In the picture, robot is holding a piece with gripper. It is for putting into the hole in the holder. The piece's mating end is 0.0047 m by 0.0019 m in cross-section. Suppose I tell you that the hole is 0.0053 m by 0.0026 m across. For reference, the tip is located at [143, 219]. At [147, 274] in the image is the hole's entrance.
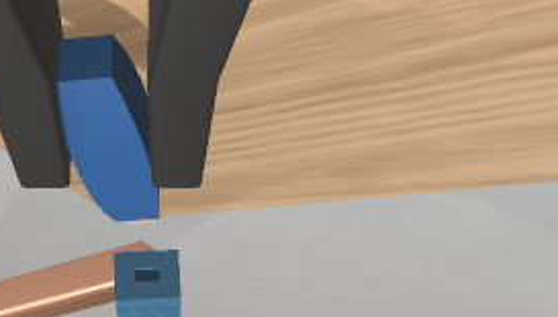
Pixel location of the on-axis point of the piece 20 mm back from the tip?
[122, 161]
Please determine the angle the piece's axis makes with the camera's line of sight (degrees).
30
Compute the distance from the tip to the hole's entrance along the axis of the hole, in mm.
24.9
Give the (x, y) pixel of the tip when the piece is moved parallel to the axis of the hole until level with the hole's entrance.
[147, 277]
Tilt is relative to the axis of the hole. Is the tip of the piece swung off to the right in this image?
Yes.
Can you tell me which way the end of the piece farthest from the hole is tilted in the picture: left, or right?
Left
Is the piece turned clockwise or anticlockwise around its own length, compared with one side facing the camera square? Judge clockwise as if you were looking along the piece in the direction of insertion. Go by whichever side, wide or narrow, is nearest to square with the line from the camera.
clockwise
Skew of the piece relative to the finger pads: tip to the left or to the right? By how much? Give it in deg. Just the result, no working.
8 degrees right
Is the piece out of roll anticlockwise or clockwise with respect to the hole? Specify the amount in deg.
3 degrees clockwise
